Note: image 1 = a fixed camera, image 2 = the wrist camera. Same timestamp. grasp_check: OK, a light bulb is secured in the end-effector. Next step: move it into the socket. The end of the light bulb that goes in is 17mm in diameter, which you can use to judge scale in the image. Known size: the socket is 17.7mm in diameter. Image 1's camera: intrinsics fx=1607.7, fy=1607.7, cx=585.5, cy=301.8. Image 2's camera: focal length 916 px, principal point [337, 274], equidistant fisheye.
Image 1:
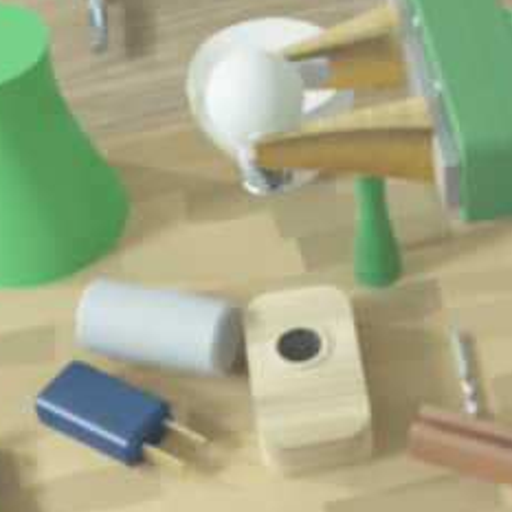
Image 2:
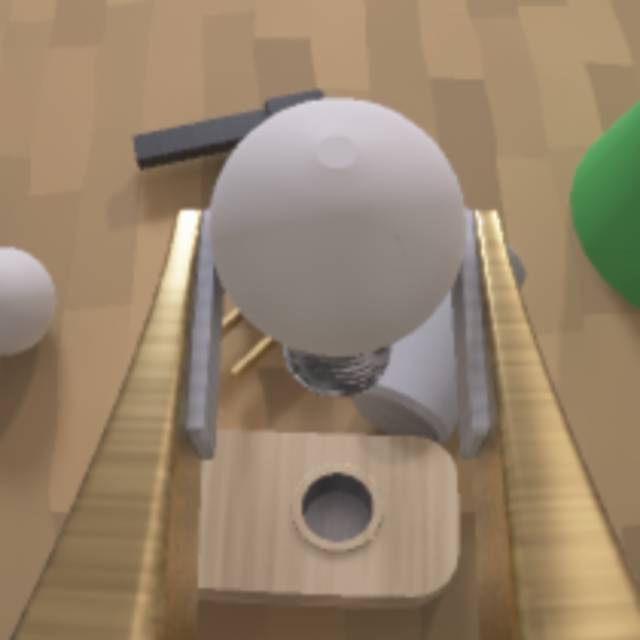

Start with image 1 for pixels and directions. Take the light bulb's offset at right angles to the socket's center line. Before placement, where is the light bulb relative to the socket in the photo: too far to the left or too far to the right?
It's too far to the left.
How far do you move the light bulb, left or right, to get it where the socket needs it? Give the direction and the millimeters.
2 mm right
